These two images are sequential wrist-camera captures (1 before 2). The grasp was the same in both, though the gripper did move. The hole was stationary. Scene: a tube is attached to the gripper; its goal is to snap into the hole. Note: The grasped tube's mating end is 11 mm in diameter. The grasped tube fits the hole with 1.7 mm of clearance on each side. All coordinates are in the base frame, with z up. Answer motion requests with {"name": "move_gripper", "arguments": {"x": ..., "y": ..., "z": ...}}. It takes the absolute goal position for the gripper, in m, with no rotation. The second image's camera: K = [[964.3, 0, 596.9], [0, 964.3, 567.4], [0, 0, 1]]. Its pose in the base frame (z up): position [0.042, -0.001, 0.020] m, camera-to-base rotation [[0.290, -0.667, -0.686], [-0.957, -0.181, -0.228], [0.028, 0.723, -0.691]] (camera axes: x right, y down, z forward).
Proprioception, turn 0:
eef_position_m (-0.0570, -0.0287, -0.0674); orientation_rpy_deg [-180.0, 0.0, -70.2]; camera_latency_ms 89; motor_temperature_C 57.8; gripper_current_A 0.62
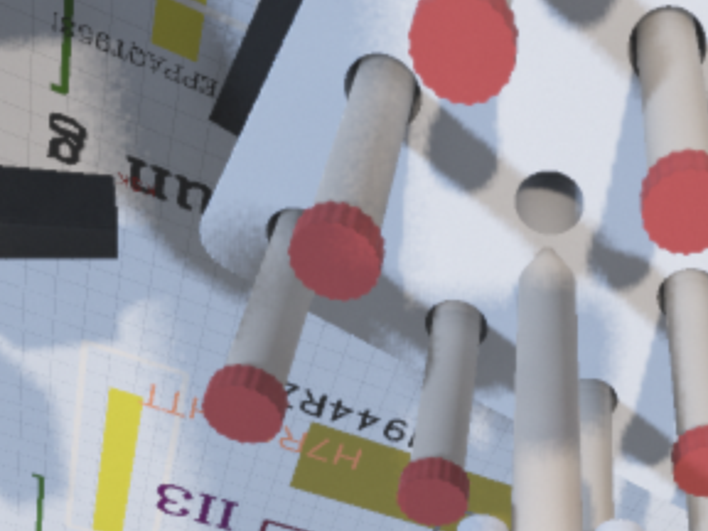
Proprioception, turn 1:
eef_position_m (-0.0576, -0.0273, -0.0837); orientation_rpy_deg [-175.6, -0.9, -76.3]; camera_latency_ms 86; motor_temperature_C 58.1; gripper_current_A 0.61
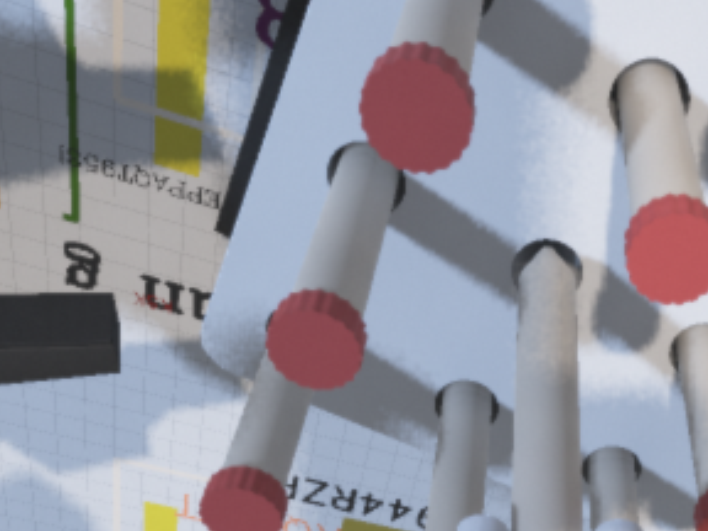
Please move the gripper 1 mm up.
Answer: {"name": "move_gripper", "arguments": {"x": -0.0576, "y": -0.0273, "z": -0.0827}}
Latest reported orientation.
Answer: [-175.6, -0.9, -76.3]
